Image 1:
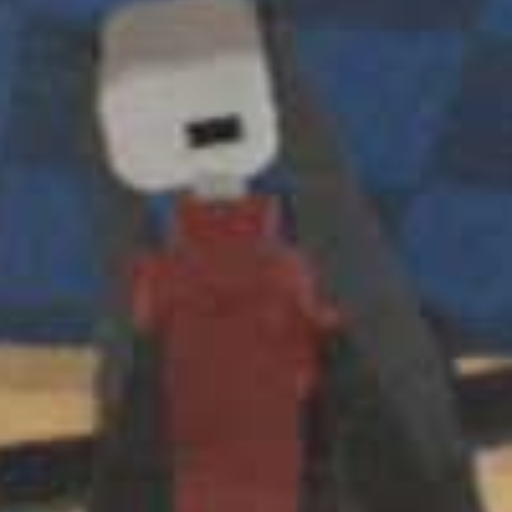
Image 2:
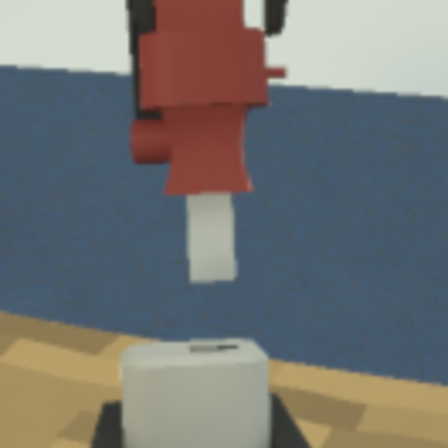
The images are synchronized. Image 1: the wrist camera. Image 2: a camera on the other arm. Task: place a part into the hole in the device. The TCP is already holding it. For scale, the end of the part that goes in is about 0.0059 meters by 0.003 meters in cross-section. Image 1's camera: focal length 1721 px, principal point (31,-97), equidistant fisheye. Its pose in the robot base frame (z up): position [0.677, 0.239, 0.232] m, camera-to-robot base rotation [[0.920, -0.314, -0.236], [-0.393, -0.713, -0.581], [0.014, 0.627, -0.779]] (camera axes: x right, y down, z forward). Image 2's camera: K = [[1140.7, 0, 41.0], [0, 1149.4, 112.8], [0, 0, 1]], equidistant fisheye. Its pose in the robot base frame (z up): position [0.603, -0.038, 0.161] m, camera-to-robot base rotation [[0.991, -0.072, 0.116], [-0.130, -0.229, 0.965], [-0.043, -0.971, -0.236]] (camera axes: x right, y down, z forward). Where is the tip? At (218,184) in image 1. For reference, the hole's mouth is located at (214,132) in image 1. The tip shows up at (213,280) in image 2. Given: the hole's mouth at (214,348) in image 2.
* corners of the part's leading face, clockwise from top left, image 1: (192,173), (244,172), (244,194), (192,195)
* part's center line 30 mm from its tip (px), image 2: (203,54)
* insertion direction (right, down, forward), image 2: [0.04, 1.00, -0.07]

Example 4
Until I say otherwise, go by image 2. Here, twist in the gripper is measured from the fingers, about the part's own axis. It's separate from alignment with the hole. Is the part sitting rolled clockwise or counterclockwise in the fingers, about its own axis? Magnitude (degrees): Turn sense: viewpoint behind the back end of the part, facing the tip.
Hard to tell from this view: probably between 10° clockwise and 18° counterclockwise. A closer look or another angle would help.

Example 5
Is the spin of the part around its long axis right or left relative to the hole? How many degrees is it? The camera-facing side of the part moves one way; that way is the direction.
Unclear from this view: somewhere between 18° left and 10° right. I'd look again from closer, or from another side.
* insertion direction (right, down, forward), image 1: [0.07, -0.37, 0.93]
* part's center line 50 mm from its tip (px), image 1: (234,474)
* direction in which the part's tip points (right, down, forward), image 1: [0.07, -0.37, 0.93]
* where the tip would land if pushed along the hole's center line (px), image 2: (215,349)
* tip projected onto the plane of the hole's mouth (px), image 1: (216,143)

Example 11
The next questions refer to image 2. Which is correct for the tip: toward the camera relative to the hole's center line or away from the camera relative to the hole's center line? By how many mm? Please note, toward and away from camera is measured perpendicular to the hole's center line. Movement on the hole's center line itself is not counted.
toward, 2 mm

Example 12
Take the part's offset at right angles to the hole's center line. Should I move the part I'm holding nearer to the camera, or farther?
I should move it farther.

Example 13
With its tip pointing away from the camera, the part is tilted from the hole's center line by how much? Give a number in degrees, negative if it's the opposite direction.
0
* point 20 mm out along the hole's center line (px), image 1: (219,223)
